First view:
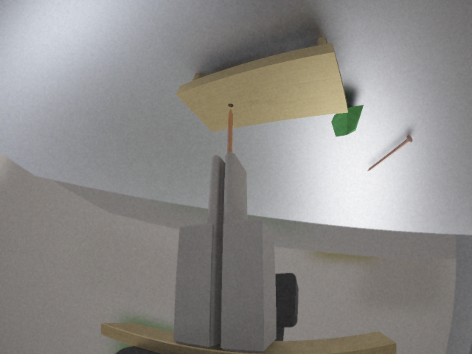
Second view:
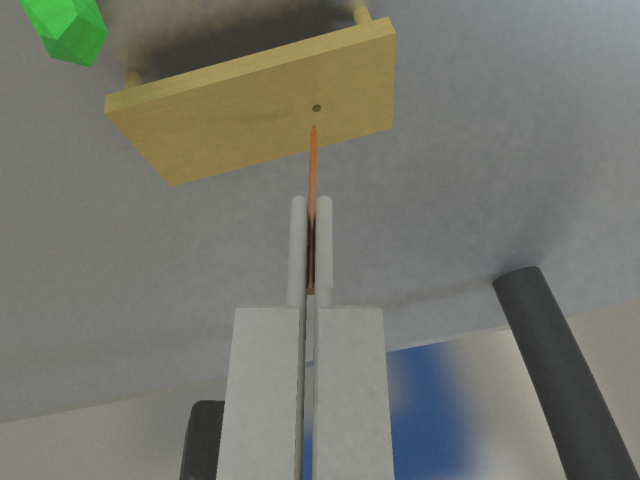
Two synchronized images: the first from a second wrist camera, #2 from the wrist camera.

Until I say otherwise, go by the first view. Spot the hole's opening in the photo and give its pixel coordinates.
(230, 105)
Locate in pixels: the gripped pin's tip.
(230, 109)
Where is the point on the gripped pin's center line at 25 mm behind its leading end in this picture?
(229, 145)
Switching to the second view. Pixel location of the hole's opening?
(316, 108)
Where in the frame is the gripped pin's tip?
(313, 124)
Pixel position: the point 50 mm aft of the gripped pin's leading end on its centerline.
(311, 259)
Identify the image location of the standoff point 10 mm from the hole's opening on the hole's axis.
(322, 129)
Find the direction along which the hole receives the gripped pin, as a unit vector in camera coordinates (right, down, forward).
[-0.20, -0.87, 0.45]
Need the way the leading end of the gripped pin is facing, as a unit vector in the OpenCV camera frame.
[0.01, -0.89, 0.46]
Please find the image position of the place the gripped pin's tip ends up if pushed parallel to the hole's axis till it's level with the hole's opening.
(311, 113)
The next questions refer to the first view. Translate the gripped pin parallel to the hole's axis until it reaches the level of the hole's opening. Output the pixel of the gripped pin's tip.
(232, 102)
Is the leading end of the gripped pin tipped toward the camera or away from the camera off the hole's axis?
Away
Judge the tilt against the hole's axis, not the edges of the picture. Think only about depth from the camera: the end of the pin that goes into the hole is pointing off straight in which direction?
Away from the camera
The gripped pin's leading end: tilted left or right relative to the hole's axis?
Left
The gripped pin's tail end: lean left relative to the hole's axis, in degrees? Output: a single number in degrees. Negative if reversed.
-10
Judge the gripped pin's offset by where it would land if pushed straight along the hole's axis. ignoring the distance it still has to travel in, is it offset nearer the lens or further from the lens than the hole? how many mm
nearer the lens, 2.8 mm
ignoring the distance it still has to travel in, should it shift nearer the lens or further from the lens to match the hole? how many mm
further from the lens, 2.8 mm
